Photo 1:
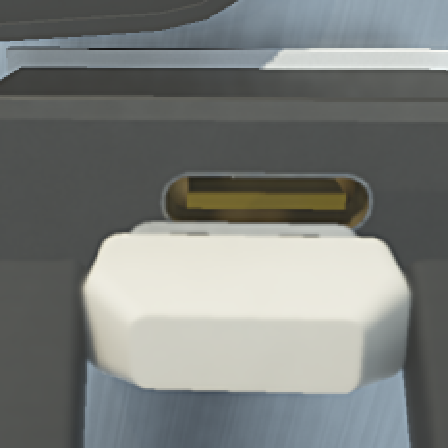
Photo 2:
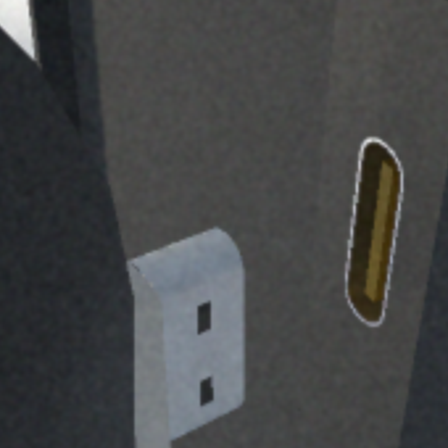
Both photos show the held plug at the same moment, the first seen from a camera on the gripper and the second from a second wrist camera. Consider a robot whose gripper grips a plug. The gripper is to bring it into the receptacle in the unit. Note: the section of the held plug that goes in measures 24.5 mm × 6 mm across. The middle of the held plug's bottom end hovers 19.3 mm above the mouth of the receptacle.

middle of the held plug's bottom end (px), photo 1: [243, 250]
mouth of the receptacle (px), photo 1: [266, 203]
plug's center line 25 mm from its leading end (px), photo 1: [245, 343]
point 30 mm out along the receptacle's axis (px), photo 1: [287, 282]
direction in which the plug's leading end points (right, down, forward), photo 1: [0.06, -0.37, 0.93]
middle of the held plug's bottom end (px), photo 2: [228, 321]
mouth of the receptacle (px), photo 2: [372, 236]
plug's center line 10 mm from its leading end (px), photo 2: [143, 359]
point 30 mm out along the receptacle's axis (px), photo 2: [134, 330]
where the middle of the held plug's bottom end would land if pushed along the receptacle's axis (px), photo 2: [371, 262]
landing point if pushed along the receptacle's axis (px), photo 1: [236, 205]

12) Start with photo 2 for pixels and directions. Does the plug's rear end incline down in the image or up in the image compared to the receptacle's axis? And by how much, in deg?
down, 1 deg

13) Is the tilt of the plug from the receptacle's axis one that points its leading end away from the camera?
no

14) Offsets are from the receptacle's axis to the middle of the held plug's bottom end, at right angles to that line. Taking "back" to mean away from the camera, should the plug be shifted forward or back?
forward

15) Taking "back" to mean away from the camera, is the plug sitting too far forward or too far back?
too far back

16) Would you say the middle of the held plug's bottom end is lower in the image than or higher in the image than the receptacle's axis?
lower

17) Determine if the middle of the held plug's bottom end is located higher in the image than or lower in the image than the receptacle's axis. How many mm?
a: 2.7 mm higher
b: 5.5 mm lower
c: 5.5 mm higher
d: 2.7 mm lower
d
